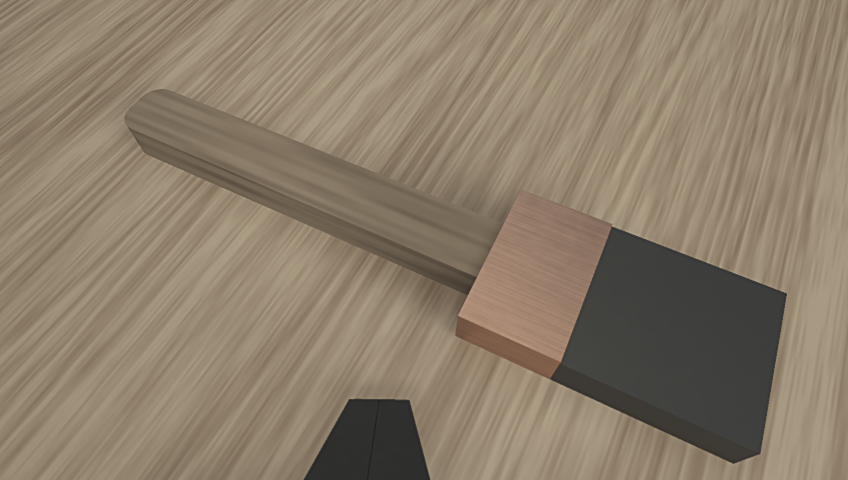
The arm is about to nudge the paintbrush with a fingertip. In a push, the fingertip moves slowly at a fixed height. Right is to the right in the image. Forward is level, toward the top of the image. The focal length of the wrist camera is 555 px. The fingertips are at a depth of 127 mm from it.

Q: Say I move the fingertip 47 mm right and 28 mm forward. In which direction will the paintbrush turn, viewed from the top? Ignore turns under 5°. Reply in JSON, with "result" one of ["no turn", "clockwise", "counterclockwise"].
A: {"result": "counterclockwise"}

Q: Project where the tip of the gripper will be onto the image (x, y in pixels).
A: (567, 298)
